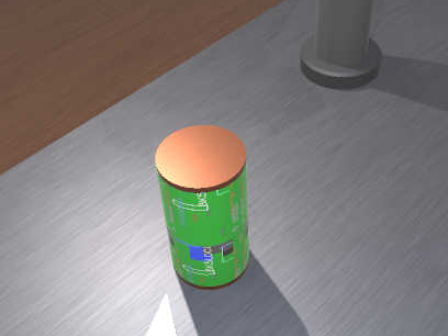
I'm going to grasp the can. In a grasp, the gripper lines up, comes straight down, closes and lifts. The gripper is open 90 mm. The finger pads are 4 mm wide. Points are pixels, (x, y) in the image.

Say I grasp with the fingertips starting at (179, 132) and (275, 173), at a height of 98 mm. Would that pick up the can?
No
